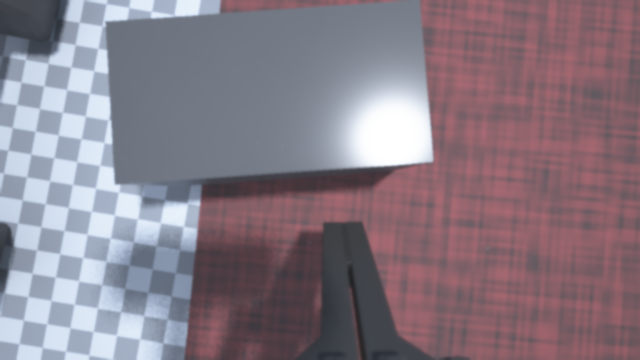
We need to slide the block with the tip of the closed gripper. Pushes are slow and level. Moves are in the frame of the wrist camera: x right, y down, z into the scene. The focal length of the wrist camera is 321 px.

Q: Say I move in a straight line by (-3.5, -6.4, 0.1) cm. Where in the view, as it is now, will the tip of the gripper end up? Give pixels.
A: (256, 78)

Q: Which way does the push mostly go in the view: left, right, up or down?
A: up

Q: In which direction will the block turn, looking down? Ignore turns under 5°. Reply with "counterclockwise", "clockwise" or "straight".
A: straight

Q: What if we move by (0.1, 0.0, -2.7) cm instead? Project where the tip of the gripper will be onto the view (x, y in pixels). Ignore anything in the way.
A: (353, 246)

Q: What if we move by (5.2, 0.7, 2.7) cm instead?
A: (444, 239)

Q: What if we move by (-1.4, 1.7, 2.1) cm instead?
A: (309, 260)
